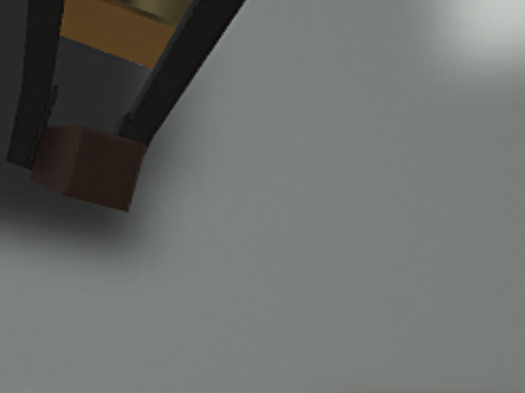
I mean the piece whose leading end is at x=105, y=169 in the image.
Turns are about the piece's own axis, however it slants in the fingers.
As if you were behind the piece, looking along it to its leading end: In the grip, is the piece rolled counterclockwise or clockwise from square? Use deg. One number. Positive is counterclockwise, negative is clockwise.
-5
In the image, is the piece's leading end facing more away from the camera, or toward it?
Toward
